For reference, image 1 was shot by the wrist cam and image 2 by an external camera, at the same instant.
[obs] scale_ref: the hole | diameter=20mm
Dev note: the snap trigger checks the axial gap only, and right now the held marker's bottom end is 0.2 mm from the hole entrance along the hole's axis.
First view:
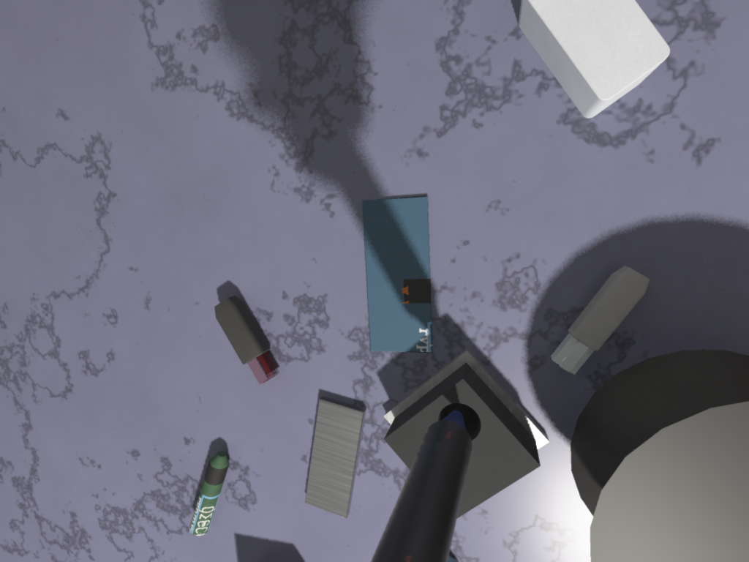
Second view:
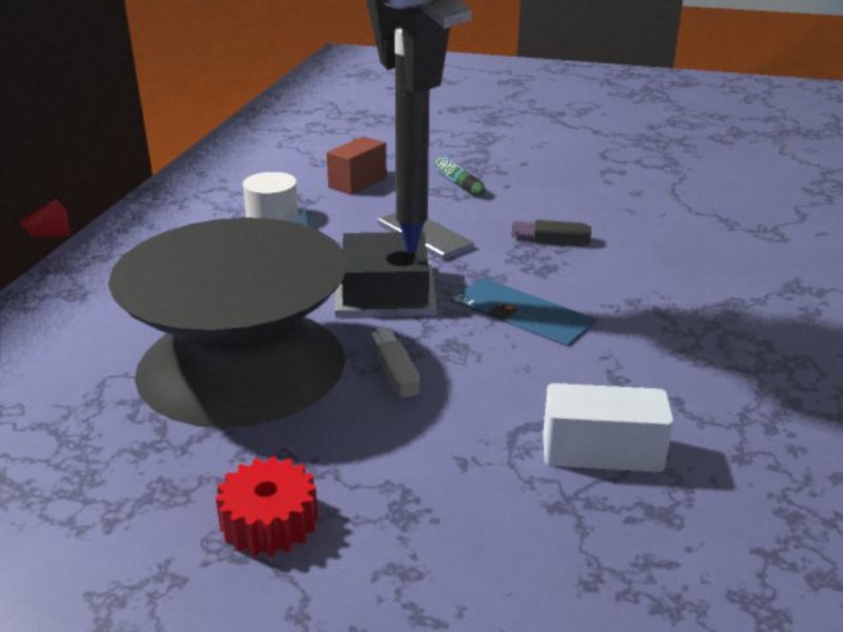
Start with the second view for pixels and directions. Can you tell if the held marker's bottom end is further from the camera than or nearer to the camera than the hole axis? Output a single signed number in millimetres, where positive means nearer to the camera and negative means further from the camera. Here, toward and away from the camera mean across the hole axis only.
+4.5
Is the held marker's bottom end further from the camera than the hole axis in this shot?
no
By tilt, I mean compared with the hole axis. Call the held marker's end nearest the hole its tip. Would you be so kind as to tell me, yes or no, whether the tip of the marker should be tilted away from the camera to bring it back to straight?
Yes
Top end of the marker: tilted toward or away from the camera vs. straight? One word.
away
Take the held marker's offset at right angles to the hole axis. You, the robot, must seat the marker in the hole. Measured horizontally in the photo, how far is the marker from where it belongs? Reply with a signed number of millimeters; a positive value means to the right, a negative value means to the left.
+5.5 mm
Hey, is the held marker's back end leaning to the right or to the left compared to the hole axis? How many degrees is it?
right, 0.4°
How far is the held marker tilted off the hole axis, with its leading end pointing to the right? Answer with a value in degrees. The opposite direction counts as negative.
-0.4
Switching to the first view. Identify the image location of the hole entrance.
(459, 423)
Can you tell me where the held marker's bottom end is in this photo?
(458, 409)
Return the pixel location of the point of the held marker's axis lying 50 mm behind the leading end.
(436, 477)
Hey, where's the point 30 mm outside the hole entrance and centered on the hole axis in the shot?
(452, 459)
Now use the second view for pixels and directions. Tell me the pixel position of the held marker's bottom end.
(411, 261)
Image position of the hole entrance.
(402, 258)
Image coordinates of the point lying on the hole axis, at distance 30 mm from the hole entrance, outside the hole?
(402, 213)
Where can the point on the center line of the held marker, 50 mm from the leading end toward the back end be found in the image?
(412, 181)
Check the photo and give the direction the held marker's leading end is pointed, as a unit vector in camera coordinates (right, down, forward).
[-0.01, 0.89, 0.45]
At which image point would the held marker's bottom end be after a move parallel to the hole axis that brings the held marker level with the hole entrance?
(411, 262)
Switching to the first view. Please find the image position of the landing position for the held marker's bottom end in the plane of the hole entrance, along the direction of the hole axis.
(458, 408)
